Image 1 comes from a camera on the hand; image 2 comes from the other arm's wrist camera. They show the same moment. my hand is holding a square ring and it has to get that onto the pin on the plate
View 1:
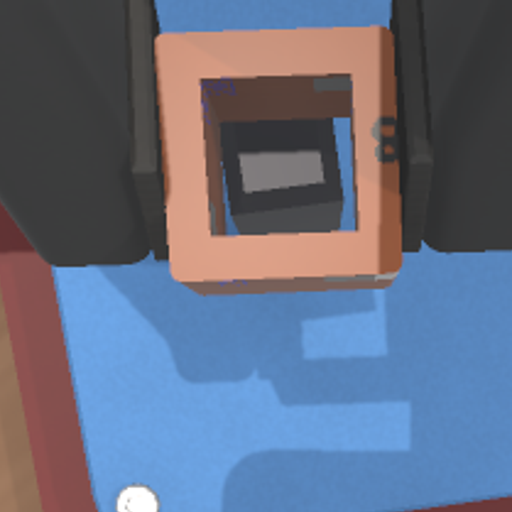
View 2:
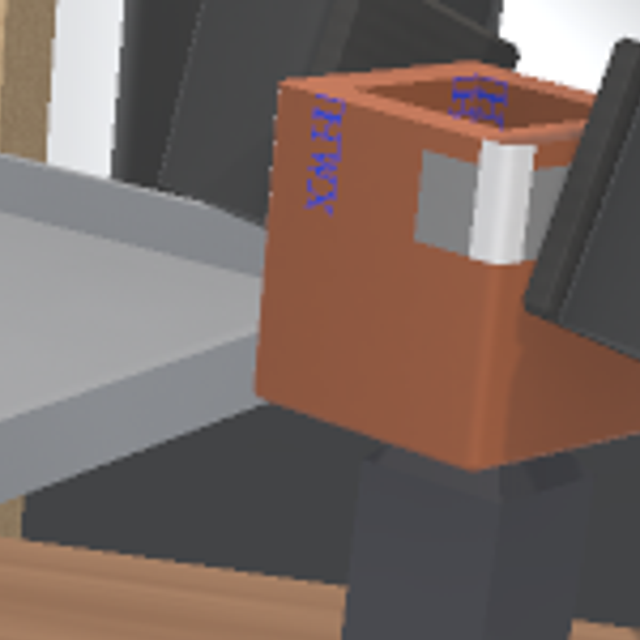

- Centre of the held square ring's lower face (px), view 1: (288, 187)
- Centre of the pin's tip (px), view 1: (278, 145)
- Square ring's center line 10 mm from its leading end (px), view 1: (284, 169)
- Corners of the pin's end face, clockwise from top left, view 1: (231, 108), (312, 97), (324, 182), (244, 192)
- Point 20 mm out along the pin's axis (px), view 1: (271, 96)
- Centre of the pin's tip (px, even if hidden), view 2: (482, 441)
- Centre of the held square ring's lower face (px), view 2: (455, 413)
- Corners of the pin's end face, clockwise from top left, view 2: (401, 435), (468, 417), (563, 447), (497, 466)
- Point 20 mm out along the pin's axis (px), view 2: (532, 78)
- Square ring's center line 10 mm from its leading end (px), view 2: (475, 231)
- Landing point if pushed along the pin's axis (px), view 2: (450, 453)
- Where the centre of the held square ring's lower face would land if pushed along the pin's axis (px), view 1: (289, 191)

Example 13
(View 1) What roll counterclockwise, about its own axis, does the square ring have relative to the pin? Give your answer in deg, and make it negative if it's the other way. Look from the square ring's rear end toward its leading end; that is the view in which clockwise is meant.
-5

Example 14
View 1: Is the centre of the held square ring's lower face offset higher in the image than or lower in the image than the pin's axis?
Lower

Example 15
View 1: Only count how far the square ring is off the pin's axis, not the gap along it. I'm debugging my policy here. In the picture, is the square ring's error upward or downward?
Downward

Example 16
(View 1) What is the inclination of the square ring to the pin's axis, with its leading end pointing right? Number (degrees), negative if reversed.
+1

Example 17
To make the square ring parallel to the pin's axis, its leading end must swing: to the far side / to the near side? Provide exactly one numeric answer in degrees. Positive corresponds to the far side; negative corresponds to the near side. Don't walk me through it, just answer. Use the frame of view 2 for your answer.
0

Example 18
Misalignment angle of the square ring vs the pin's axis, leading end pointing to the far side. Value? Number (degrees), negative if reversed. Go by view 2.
0
